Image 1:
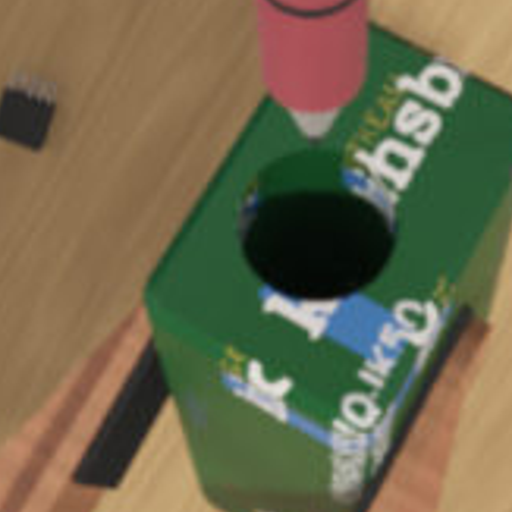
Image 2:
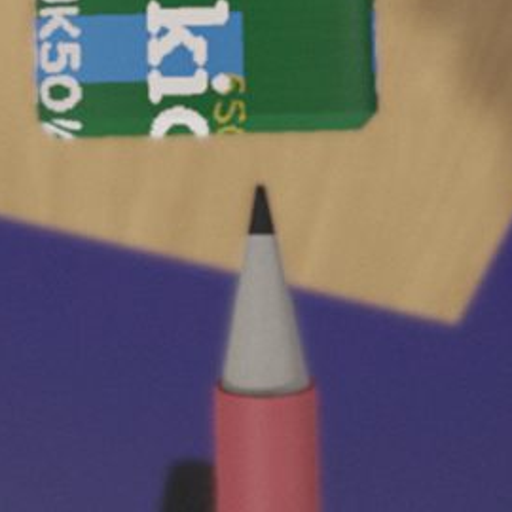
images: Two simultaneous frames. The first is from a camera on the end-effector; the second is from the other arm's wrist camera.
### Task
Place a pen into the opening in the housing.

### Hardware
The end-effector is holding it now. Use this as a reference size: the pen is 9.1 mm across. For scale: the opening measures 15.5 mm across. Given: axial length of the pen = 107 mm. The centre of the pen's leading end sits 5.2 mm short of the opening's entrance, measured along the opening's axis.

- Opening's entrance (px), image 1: x=317, y=223
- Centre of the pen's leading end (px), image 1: x=315, y=141
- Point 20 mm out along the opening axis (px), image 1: x=315, y=145
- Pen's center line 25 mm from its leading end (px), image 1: x=312, y=29
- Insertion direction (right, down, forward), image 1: [0.00, 0.51, 0.86]
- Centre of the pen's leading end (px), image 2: x=260, y=184
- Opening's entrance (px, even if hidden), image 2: x=223, y=128
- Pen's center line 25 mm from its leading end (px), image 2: x=267, y=465
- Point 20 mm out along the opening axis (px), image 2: x=229, y=364
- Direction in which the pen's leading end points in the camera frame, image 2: [-0.02, -1.00, 0.06]
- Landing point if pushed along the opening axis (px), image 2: x=258, y=126
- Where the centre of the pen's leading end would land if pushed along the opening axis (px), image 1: x=315, y=161
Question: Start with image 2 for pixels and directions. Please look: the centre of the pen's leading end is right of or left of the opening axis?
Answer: Right
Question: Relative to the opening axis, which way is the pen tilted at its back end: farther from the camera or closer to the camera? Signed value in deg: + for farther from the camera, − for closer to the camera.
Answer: 0
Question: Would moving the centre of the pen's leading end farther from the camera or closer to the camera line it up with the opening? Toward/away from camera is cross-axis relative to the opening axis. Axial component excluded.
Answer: Closer
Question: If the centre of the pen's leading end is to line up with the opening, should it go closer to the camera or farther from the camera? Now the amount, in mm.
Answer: Closer, 5 mm
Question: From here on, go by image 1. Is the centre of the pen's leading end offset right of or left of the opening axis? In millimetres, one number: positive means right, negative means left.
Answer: 0
